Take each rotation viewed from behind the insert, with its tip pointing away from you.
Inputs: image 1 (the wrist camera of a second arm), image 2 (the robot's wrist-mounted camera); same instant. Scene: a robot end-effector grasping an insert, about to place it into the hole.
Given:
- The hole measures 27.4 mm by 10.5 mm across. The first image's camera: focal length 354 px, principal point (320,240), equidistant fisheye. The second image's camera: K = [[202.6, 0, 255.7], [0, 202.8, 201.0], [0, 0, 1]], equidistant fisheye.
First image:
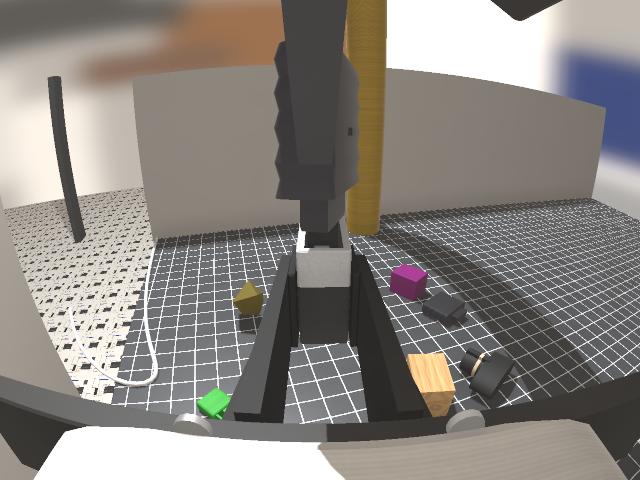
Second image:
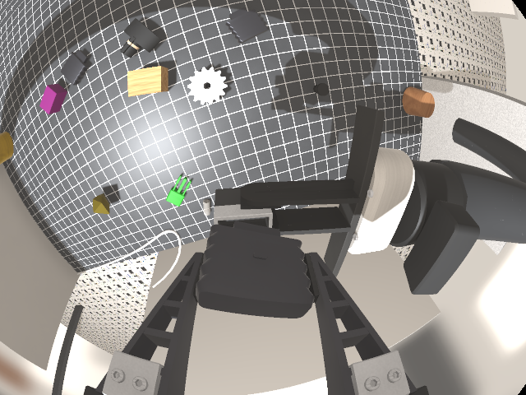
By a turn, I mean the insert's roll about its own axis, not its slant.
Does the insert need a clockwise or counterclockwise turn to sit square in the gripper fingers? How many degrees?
counterclockwise, 14°
